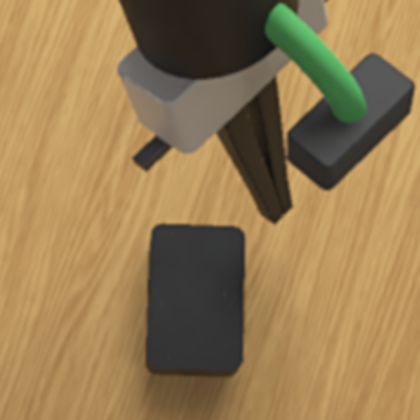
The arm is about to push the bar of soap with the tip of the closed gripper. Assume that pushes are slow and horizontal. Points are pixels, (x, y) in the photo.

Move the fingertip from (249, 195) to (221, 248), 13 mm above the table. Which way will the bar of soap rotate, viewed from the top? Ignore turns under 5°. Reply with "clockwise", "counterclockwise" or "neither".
neither

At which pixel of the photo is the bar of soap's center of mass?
(195, 300)

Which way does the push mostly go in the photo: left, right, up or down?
down
